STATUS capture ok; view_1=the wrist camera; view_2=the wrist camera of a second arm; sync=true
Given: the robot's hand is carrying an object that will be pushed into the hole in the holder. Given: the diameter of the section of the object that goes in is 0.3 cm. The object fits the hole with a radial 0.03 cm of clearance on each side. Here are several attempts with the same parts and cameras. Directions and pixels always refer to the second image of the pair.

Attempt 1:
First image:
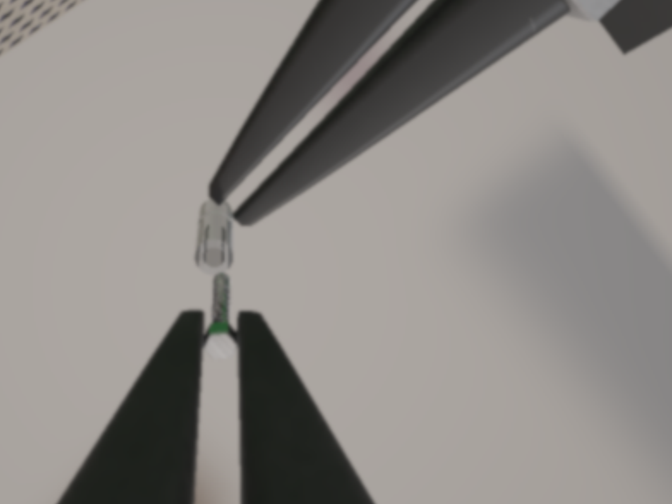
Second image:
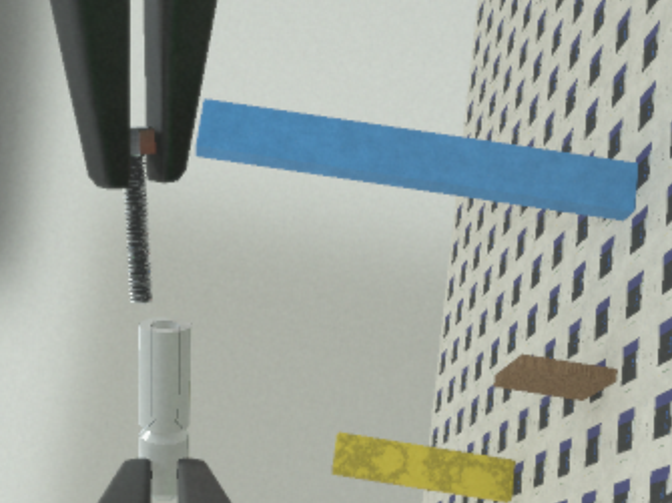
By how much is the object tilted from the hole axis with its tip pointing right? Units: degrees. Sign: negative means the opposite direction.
+2.8

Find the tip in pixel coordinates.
(141, 301)

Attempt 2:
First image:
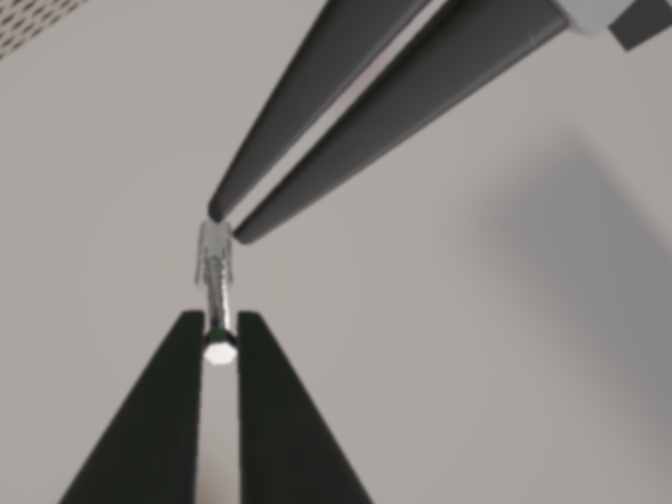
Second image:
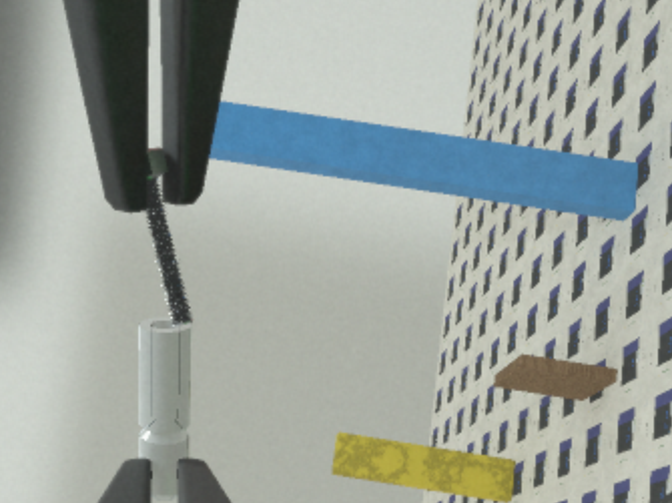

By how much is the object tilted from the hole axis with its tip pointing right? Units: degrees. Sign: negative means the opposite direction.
+14.5

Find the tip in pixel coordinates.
(183, 323)

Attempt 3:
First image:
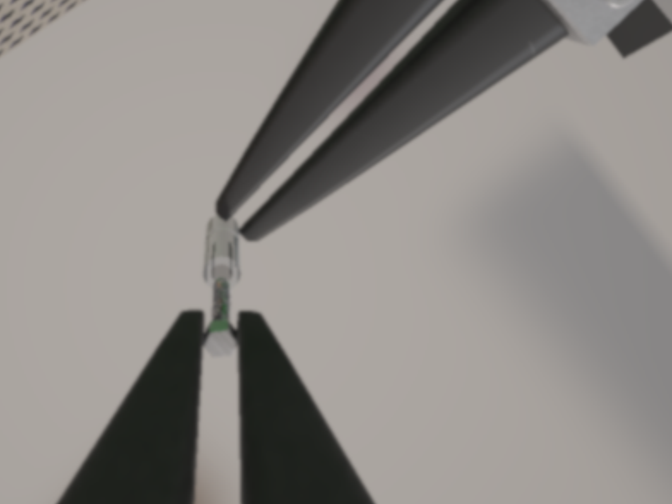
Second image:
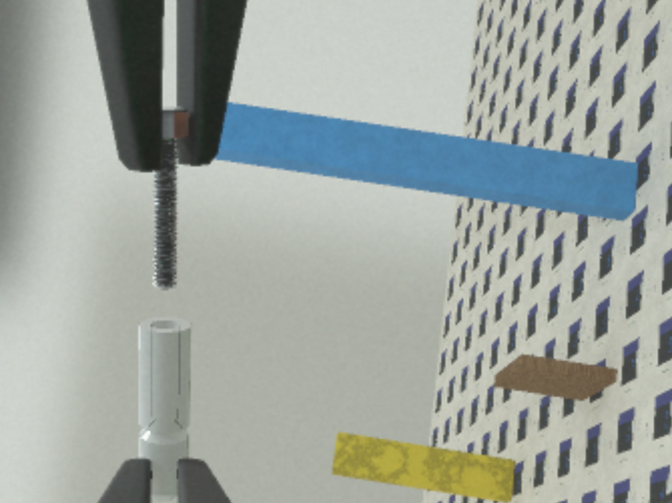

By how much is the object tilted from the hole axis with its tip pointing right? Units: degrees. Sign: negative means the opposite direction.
0.0

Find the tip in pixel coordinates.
(165, 286)

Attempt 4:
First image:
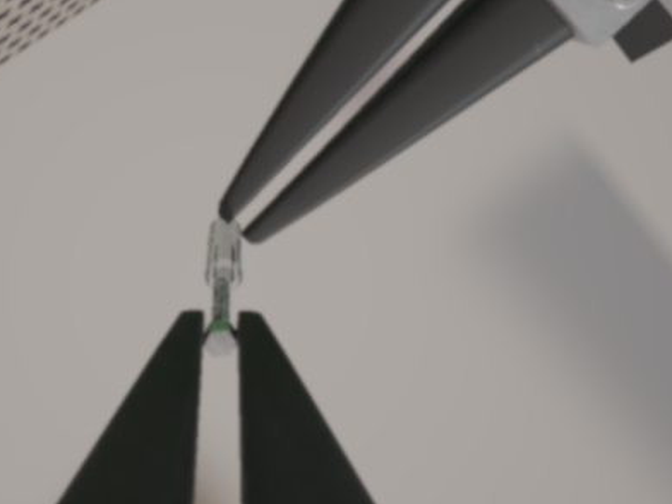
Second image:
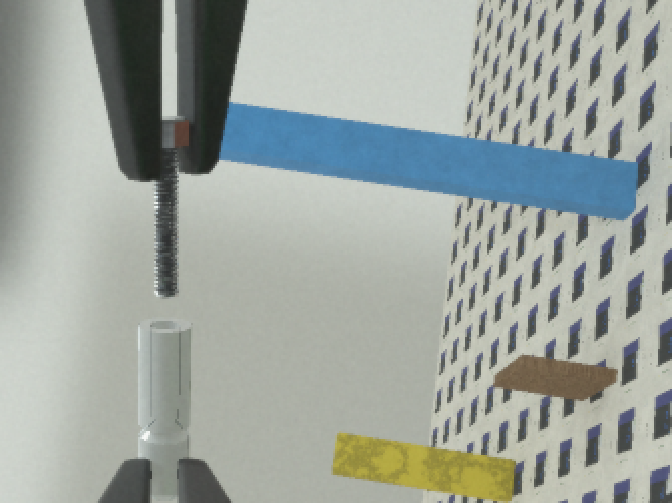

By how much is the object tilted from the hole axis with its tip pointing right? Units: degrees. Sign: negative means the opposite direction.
+0.6

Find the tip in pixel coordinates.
(166, 294)

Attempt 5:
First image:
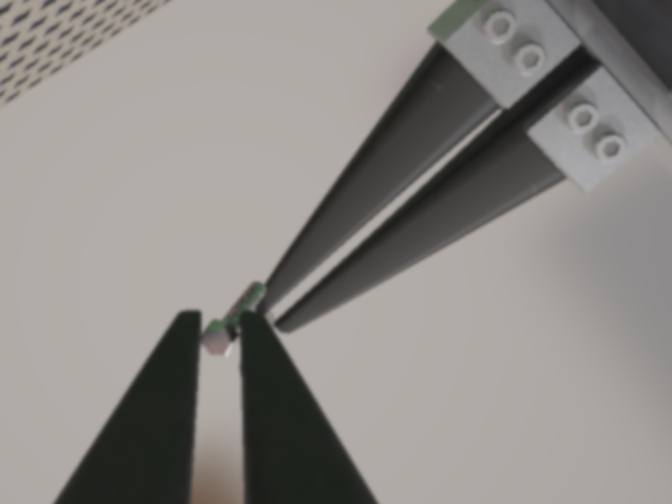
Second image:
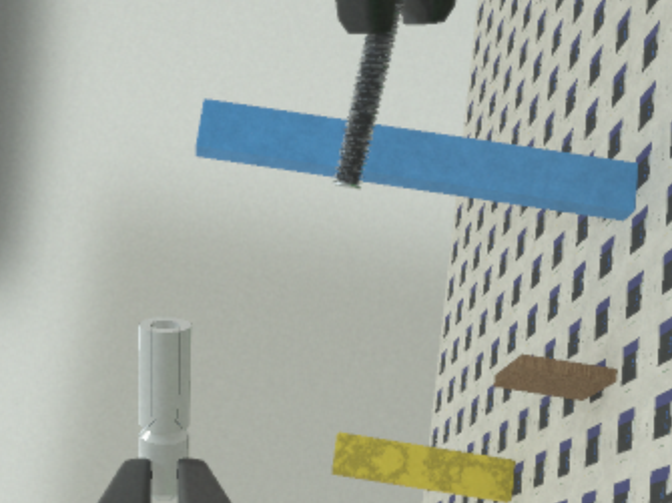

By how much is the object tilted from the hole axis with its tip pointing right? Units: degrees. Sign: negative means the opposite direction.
-9.5

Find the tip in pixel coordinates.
(346, 186)
